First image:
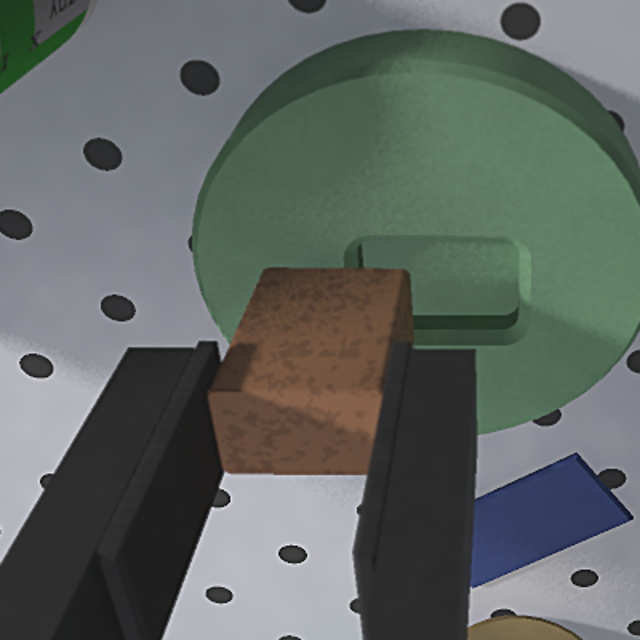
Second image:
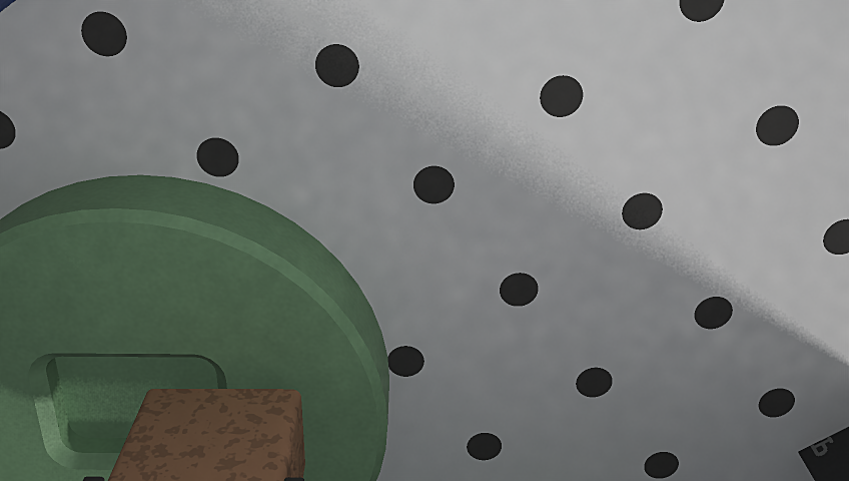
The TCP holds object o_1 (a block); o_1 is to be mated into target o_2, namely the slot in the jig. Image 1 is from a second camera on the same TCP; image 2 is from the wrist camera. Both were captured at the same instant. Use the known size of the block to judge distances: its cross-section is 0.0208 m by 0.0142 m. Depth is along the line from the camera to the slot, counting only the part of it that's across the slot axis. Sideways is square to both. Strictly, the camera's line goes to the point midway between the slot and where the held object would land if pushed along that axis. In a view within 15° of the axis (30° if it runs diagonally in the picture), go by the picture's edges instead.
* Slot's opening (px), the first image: [438, 292]
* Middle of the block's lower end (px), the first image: [340, 306]
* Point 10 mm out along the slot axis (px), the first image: [432, 339]
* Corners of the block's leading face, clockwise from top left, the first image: [261, 266], [410, 267], [414, 345], [273, 344]
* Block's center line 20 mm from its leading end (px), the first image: [308, 414]
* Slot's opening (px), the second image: [133, 413]
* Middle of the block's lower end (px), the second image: [227, 429]
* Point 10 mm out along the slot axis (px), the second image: [111, 462]
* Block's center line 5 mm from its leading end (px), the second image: [220, 453]
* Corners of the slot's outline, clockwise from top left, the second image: [38, 363], [212, 364], [223, 461], [59, 460]
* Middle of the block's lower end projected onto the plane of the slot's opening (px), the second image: [232, 414]
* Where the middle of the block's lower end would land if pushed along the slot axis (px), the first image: [344, 292]

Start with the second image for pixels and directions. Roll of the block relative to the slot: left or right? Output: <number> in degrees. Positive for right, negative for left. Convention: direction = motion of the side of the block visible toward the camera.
0

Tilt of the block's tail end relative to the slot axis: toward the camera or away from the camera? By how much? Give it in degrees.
0°

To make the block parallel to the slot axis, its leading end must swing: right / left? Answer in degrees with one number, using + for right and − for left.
0
